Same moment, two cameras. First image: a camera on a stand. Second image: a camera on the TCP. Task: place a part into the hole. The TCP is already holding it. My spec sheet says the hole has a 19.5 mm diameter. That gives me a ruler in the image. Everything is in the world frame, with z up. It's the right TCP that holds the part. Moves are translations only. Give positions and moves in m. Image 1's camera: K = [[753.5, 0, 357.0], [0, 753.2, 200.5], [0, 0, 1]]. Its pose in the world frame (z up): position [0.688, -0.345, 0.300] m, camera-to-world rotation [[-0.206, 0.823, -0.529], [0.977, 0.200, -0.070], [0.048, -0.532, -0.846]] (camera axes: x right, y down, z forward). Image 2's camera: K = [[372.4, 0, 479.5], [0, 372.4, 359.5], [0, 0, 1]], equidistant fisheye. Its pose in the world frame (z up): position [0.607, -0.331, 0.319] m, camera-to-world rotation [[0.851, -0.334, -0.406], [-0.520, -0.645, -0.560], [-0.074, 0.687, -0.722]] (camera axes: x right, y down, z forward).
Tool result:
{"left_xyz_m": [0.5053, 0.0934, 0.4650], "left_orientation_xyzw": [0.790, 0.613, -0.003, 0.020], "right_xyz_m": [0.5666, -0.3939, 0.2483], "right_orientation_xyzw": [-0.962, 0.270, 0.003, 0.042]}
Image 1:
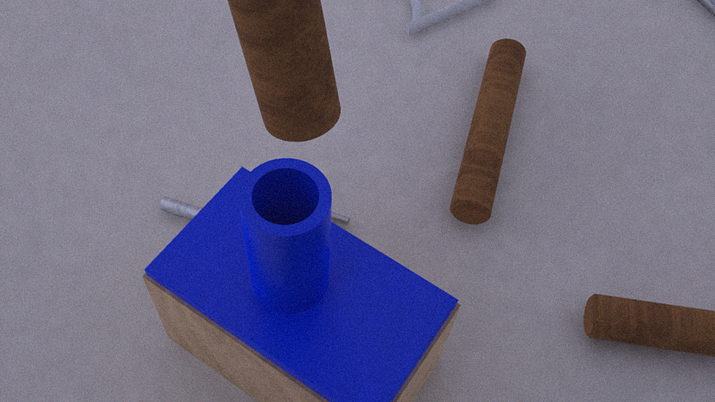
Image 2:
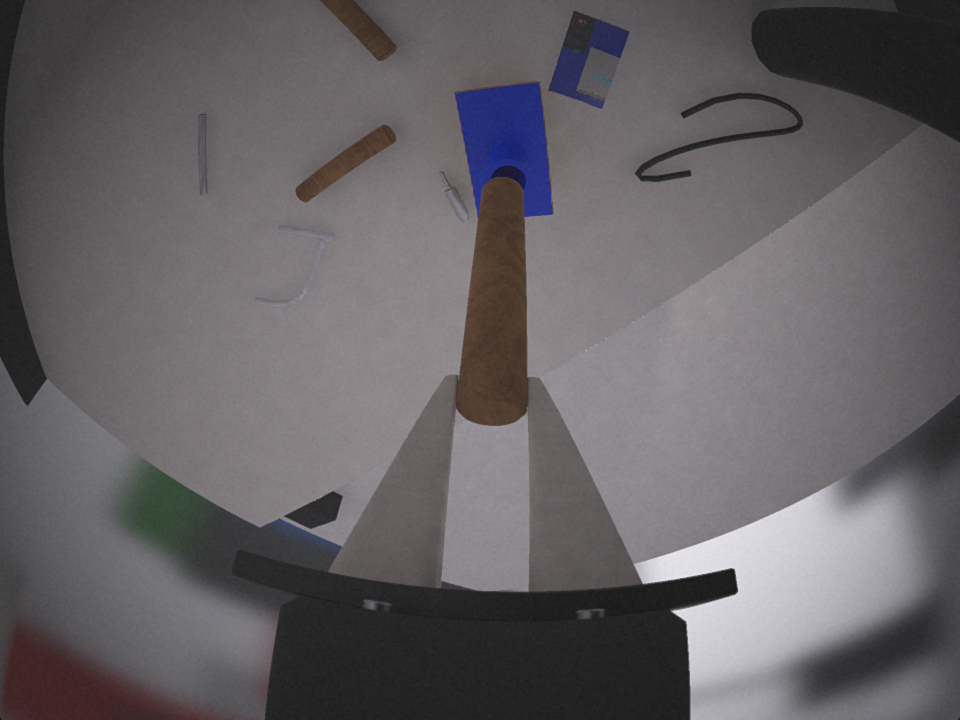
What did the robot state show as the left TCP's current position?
[0.5053, 0.0934, 0.4650]

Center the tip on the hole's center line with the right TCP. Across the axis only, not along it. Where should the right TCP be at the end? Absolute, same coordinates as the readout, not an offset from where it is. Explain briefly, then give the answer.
Now at [0.5666, -0.3939, 0.2483]
Move by [-0.0009, -0.0060, 0.0000]
x: 0.5666 - 0.0009 = 0.5657
y: -0.3939 - 0.0060 = -0.3999
z: 0.2483 + 0.0000 = 0.2483
Final answer: [0.5657, -0.3999, 0.2483]
